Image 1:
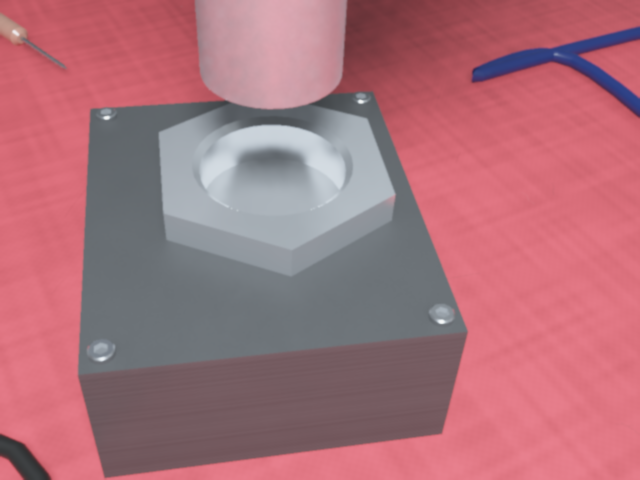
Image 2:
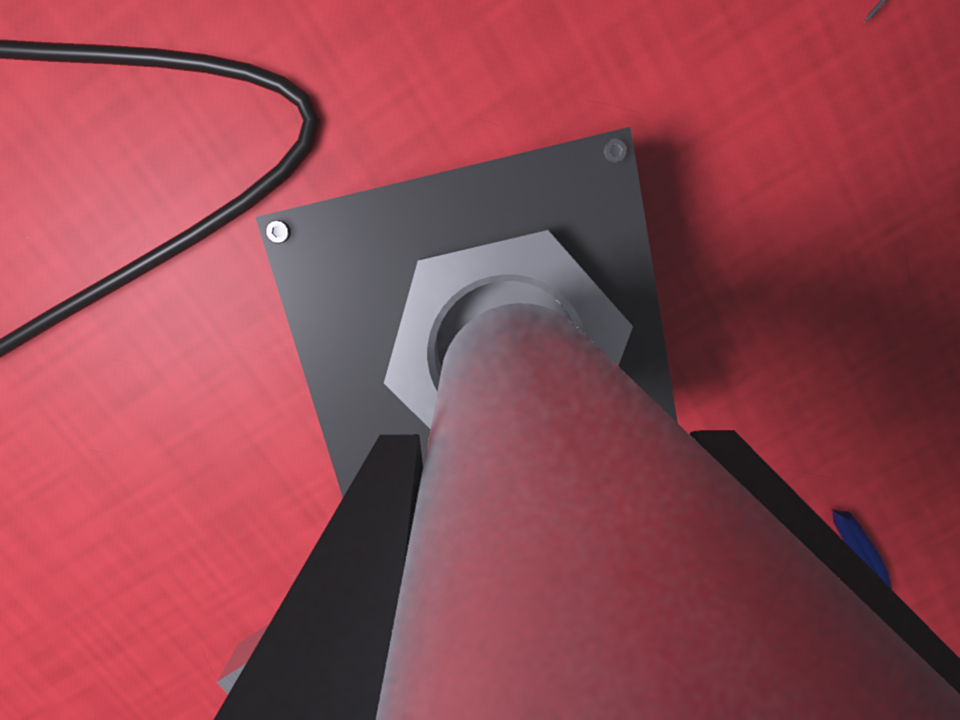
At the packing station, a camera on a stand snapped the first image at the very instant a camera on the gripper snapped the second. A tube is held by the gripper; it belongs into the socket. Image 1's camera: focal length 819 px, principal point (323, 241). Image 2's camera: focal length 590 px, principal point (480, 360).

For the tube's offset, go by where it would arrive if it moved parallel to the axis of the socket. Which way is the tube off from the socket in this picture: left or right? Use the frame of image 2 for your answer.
right
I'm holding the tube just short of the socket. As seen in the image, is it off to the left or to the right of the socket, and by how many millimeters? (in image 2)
To the right, 1 mm
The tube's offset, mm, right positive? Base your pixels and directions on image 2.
1 mm
